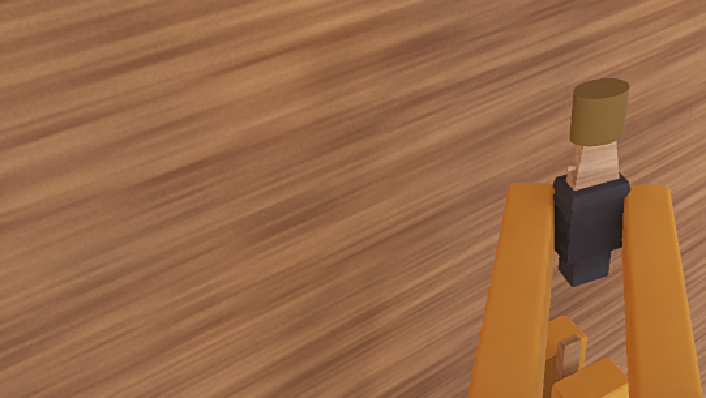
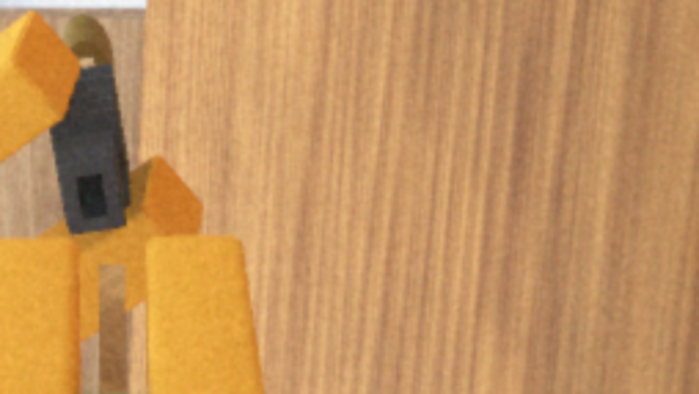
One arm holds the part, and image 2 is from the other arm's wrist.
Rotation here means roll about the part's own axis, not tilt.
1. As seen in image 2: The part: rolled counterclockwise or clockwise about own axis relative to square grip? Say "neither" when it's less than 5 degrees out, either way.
clockwise
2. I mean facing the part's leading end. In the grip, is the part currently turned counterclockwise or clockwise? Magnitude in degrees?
clockwise, 30 degrees
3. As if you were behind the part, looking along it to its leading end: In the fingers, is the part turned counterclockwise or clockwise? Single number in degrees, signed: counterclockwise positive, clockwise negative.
30
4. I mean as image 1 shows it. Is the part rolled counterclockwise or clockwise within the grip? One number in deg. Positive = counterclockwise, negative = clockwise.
30
